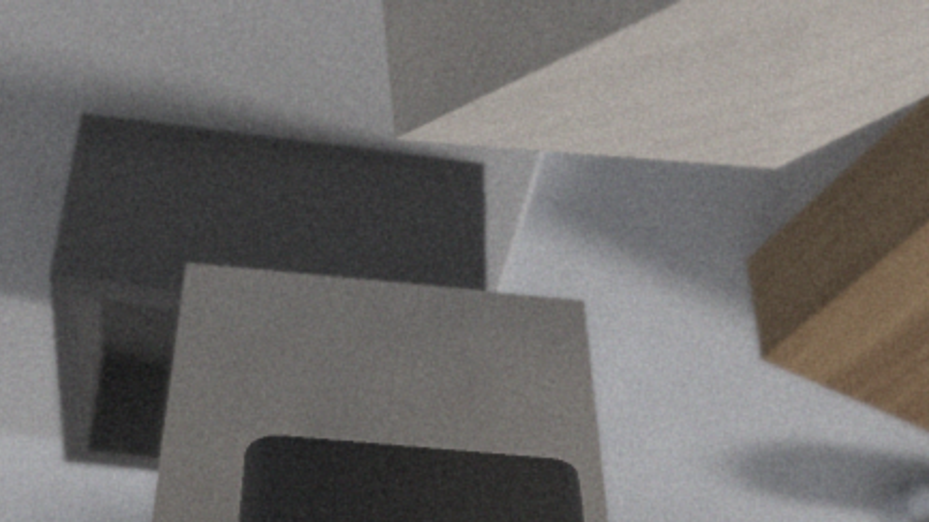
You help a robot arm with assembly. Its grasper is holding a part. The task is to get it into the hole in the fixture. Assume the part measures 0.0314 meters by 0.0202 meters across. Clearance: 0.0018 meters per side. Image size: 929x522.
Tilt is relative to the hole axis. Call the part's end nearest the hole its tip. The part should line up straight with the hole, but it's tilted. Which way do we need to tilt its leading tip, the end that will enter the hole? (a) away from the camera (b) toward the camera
b
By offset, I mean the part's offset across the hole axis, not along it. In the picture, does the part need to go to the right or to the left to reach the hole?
It needs to go to the left.
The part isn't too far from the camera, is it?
No, it isn't.
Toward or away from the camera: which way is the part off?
Toward the camera
